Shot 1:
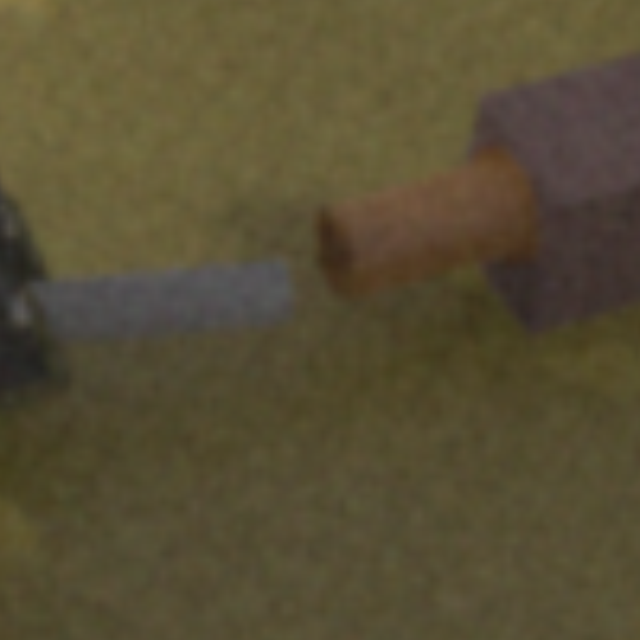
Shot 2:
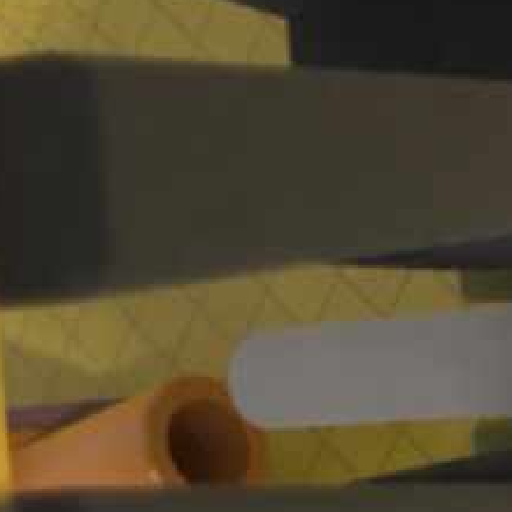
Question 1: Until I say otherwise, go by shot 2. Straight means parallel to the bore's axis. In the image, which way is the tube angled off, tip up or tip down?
Tip up
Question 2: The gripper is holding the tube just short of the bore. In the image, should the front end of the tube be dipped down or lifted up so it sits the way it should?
down
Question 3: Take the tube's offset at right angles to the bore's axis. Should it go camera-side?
Yes.
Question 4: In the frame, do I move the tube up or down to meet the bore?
down
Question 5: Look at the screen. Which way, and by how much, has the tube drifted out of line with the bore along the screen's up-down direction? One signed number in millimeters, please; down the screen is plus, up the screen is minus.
-3.6 mm
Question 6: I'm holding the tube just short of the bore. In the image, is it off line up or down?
up
